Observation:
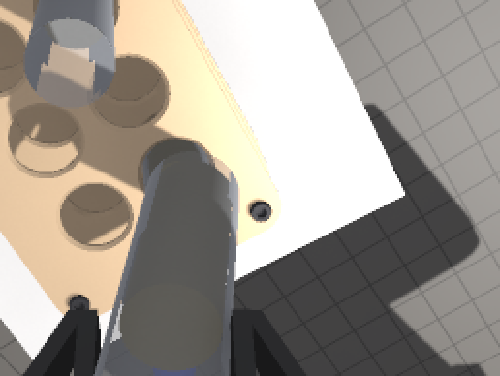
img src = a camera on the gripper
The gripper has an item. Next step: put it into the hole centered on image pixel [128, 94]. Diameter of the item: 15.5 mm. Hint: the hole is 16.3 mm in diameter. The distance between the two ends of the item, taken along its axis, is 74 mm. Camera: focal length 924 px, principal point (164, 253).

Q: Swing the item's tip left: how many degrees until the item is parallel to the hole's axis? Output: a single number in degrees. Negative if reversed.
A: 8.7
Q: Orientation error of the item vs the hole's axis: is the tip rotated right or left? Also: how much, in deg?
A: right, 8.7°
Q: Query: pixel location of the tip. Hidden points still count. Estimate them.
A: (193, 192)
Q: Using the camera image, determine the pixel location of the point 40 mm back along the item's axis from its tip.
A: (171, 322)
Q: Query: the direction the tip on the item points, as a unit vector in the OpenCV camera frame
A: [0.10, -0.47, 0.88]
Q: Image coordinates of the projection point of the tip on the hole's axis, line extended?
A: (136, 201)
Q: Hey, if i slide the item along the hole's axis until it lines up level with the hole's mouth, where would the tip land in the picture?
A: (172, 87)
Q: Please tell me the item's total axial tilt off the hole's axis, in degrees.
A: 8.8°
